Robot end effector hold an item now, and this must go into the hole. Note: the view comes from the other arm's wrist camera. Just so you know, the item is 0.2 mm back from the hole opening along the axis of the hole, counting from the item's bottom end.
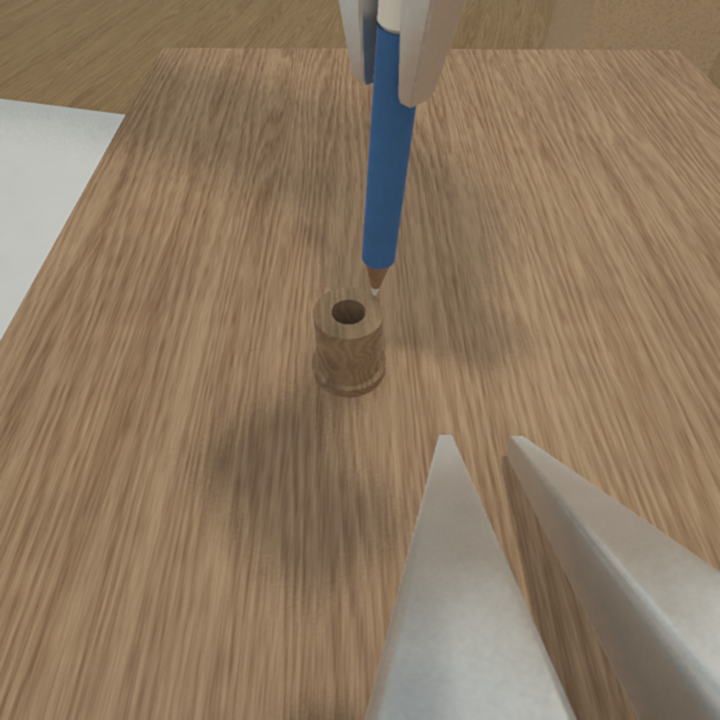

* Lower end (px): (374, 294)
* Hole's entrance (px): (348, 311)
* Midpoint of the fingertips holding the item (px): (391, 89)
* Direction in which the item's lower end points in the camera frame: [-0.05, 0.59, 0.80]
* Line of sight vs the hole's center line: 44 degrees
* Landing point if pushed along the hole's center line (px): (374, 294)
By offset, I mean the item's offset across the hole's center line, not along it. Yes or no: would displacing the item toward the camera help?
Yes
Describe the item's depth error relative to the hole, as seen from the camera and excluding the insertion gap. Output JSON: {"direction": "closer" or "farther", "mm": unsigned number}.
{"direction": "farther", "mm": 9}
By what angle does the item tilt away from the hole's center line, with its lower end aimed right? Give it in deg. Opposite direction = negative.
-2
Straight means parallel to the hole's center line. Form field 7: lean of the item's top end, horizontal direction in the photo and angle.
Right, 2°
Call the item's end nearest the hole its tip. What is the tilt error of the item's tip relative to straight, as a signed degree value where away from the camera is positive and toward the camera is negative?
+2°
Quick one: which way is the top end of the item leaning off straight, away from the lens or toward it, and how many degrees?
Toward the lens, 2°
